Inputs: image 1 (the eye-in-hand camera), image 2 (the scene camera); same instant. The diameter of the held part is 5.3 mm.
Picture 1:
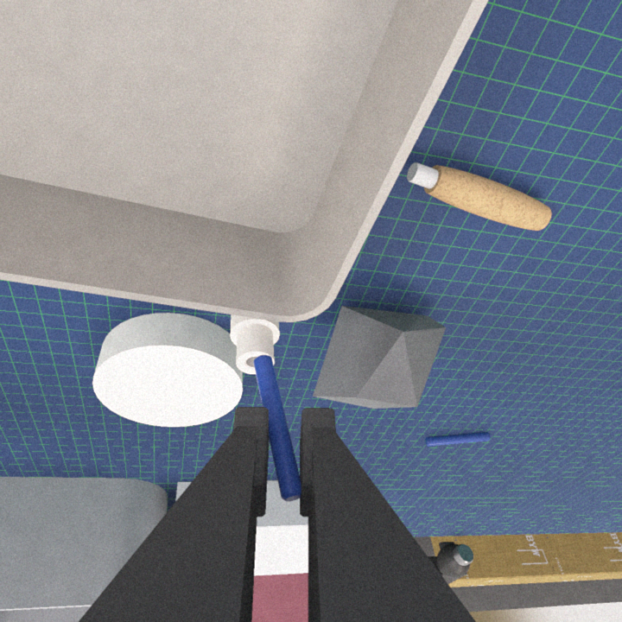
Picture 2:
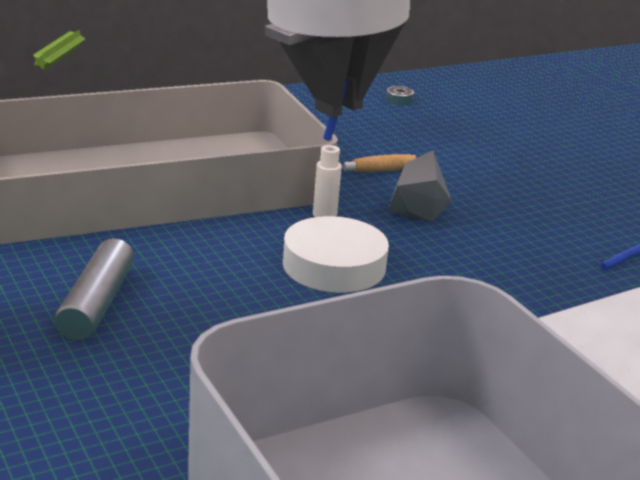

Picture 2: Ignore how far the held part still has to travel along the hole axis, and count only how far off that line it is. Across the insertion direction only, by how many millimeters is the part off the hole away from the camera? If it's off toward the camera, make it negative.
+6.2 mm
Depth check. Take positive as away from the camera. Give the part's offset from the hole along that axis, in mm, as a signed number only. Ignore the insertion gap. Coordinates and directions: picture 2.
+6.2
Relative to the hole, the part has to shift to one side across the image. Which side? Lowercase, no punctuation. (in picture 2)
right
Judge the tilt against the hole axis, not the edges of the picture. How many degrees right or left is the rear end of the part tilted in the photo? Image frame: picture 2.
11° right.
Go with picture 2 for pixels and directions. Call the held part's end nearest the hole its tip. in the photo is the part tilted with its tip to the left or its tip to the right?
left
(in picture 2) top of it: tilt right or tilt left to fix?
left
